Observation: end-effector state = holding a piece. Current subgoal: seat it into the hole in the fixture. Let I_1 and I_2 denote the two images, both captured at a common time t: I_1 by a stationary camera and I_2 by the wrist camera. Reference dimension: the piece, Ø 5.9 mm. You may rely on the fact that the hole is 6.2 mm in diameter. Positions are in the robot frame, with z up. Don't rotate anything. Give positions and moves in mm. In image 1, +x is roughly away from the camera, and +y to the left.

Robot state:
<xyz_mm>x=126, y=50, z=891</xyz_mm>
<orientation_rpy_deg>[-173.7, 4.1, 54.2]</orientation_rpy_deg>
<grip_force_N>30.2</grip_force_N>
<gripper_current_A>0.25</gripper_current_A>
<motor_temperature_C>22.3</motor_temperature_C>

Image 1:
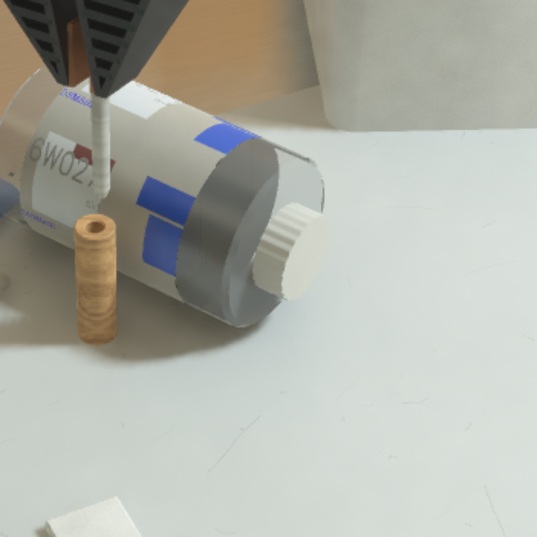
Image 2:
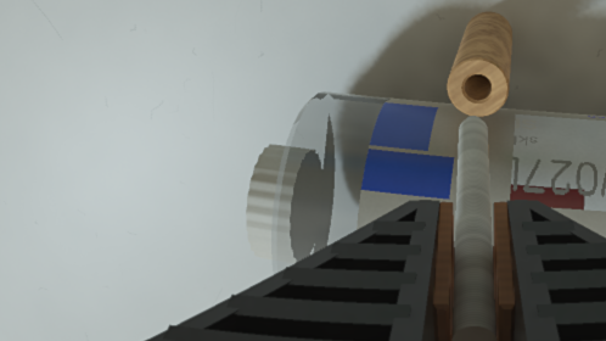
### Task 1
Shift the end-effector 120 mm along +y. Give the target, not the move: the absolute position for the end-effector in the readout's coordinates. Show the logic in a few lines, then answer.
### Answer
Now at x=126, y=50, z=891
Move by x=0, y=120, z=0
x: 126 + 0 = 126
y: 50 + 120 = 170
z: 891 + 0 = 891
Final answer: x=126, y=170, z=891
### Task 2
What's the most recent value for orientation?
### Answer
[-173.7, 4.1, 54.2]
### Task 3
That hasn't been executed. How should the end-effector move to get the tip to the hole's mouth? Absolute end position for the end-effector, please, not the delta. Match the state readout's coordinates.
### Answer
x=123, y=53, z=880
